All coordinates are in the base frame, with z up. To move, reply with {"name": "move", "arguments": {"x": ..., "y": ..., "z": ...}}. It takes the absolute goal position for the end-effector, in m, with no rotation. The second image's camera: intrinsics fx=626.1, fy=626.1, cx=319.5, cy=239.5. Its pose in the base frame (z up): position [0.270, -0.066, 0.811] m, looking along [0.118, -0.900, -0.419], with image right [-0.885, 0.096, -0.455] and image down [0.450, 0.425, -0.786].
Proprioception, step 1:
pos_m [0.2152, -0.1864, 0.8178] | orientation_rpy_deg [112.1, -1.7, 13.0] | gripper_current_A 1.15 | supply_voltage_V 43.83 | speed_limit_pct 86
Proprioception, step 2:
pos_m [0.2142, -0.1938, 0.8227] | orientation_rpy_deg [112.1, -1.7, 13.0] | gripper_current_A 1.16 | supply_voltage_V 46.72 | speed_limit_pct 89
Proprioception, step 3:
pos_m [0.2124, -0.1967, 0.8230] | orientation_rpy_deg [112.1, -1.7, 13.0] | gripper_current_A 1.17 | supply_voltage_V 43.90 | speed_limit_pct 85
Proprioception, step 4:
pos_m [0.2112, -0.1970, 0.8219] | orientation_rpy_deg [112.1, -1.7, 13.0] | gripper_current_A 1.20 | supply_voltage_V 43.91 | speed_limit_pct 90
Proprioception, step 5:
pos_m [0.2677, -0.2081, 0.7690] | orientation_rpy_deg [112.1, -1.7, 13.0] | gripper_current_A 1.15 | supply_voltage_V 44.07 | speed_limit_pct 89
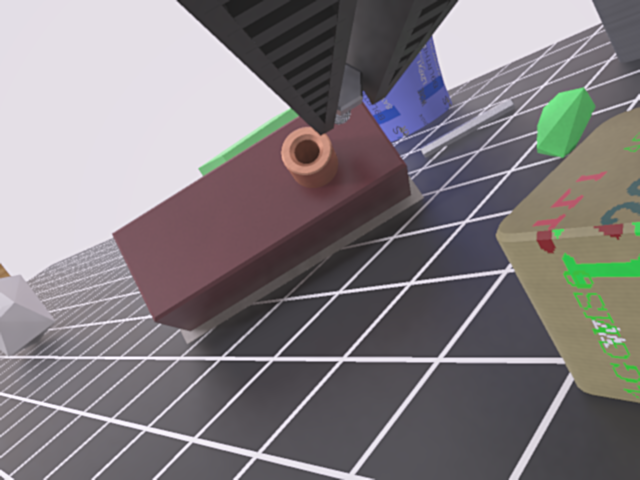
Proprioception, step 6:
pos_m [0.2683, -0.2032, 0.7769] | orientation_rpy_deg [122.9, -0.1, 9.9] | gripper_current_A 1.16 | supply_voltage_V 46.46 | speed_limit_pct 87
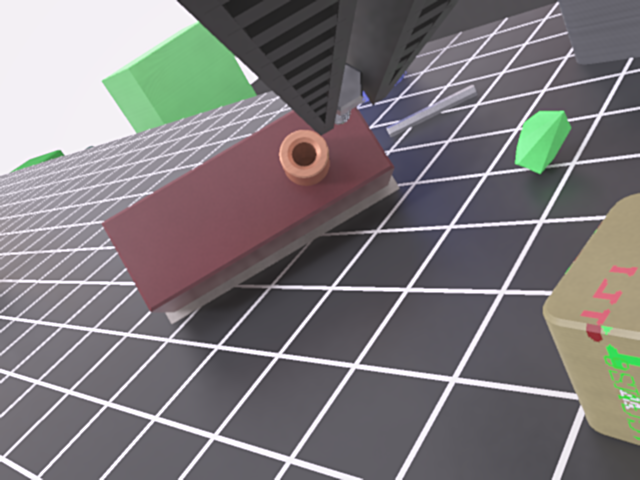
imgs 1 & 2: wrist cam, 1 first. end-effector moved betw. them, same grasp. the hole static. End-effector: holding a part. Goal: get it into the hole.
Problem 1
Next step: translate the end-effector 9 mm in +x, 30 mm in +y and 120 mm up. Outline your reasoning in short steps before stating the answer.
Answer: Now at [0.2683, -0.2032, 0.7769]
Move by [0.0090, 0.0300, 0.1200]
x: 0.2683 + 0.0090 = 0.2773
y: -0.2032 + 0.0300 = -0.1732
z: 0.7769 + 0.1200 = 0.8969
Answer: {"name": "move", "arguments": {"x": 0.2773, "y": -0.1732, "z": 0.8969}}

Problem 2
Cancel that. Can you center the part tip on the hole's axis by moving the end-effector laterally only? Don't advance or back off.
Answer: {"name": "move", "arguments": {"x": 0.2800, "y": -0.2008, "z": 0.7760}}

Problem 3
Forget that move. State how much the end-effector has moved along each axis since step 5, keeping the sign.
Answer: [0.0006, 0.0049, 0.0079]
